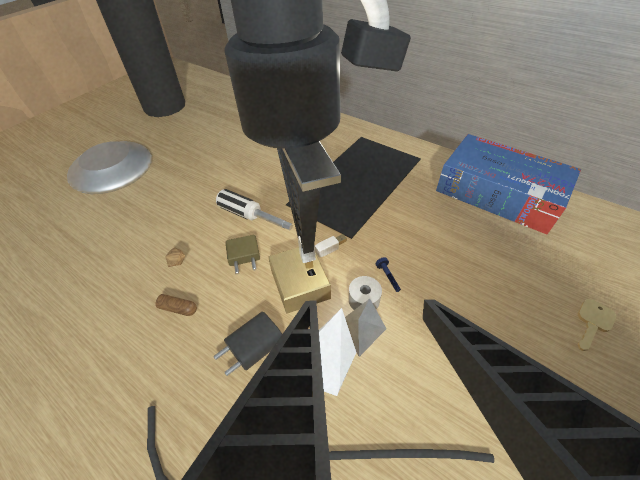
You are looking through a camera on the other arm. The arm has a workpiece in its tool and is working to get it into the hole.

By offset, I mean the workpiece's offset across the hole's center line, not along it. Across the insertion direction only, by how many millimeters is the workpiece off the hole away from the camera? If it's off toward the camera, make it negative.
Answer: +2.1 mm
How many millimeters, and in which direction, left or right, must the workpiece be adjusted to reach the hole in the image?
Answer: 1.8 mm, right
